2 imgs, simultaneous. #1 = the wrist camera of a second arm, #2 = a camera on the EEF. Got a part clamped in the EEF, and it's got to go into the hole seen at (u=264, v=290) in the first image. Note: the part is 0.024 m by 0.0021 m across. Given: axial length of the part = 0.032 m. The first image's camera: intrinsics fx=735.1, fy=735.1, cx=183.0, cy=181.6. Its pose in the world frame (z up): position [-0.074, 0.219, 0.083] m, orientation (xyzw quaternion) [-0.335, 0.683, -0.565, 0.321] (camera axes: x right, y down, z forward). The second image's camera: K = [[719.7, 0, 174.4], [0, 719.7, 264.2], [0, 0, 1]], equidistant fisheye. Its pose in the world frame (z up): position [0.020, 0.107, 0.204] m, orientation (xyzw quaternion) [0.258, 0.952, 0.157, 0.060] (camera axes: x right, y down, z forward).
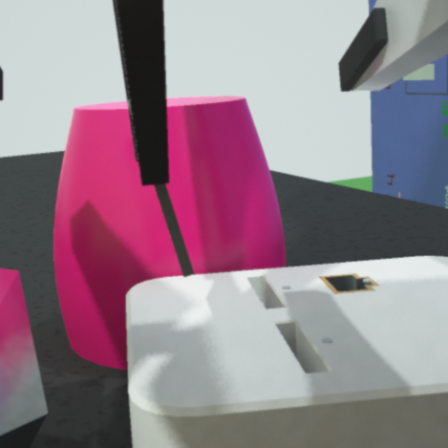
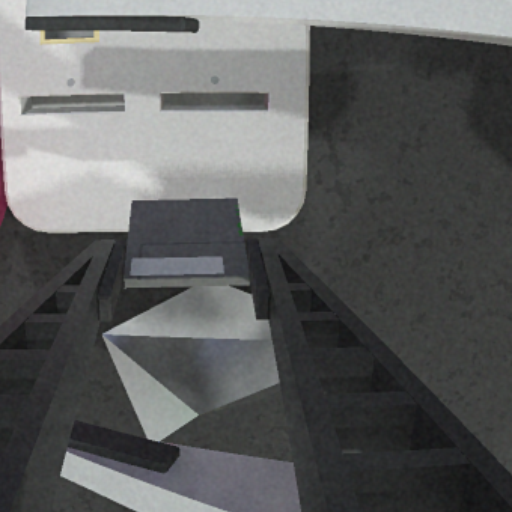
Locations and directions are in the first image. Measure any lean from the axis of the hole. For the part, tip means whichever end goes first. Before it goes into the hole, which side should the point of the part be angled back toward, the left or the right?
It should be angled back toward the left.
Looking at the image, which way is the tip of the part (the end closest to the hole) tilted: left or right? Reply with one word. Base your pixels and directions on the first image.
right
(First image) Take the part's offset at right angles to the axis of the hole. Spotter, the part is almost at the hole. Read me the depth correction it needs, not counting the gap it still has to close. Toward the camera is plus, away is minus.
-30.5 mm
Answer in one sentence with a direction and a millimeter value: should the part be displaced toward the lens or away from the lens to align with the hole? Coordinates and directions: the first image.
It should be displaced 30.5 mm away from the lens.
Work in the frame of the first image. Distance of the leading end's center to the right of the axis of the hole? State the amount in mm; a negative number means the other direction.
-17.4
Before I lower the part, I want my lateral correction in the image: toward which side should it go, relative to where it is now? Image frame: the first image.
The right.
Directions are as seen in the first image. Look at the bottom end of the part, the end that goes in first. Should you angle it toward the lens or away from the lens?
toward
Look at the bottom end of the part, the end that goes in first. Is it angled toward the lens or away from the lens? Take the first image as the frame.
away
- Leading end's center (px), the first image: (182, 257)
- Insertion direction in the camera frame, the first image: [0.06, 0.99, 0.16]
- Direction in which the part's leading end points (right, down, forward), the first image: [0.29, 0.93, 0.20]
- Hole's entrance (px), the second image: (71, 104)
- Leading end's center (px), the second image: (184, 202)
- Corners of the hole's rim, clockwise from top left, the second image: (19, 97), (124, 93), (124, 111), (20, 114)
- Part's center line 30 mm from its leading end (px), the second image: (186, 276)
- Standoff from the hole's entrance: 17.1 mm
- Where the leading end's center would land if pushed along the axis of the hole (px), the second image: (186, 186)
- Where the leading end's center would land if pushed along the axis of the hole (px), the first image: (187, 340)
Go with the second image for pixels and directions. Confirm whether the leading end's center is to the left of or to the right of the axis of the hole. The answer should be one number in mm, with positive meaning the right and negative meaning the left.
28.3
